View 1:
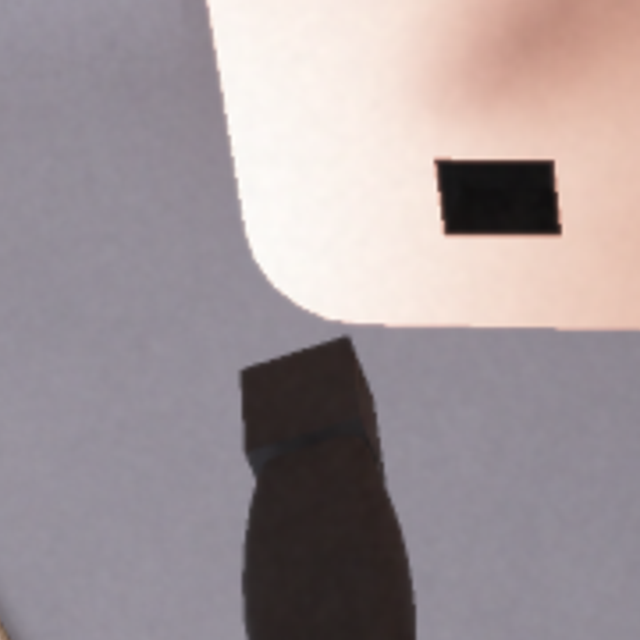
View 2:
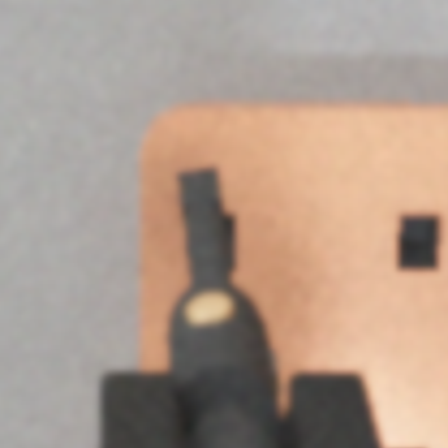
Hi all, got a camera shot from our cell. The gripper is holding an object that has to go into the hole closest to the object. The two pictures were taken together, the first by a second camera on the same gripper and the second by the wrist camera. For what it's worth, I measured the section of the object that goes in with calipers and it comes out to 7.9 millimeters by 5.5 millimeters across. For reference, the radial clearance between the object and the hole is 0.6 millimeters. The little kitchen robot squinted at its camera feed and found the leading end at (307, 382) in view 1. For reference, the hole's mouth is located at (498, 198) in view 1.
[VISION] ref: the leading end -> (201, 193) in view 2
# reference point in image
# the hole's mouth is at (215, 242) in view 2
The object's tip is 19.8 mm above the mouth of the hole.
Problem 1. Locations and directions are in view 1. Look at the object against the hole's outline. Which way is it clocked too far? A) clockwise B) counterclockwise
B

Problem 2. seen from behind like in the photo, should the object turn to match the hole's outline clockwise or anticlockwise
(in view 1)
clockwise

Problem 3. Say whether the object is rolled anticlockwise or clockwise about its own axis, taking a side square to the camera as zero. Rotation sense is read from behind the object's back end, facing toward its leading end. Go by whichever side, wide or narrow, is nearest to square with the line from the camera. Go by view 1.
anticlockwise

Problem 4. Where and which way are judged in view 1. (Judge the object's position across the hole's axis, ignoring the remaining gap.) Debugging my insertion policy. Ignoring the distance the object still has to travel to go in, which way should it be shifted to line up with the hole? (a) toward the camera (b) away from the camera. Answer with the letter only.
a

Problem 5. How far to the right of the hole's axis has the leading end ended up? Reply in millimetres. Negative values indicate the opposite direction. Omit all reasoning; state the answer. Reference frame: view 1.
-7.8

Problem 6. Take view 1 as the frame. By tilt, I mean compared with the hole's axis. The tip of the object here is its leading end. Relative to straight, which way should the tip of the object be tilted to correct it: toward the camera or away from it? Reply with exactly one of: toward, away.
toward
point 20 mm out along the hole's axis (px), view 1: (444, 349)
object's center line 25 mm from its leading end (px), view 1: (329, 610)
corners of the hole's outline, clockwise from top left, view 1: (433, 159), (553, 159), (562, 237), (443, 235)
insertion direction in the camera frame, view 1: [0.23, -0.43, 0.87]
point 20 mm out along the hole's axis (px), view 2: (224, 267)
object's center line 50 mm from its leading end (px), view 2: (225, 401)
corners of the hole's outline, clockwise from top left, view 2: (193, 212), (237, 212), (236, 271), (193, 271)
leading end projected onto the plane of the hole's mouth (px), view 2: (195, 175)
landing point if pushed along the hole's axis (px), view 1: (371, 233)

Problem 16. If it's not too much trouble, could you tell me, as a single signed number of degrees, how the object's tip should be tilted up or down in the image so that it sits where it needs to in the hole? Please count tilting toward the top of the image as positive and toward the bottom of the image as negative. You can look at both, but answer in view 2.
-17°

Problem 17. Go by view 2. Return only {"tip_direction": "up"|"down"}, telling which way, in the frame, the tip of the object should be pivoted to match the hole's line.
{"tip_direction": "down"}
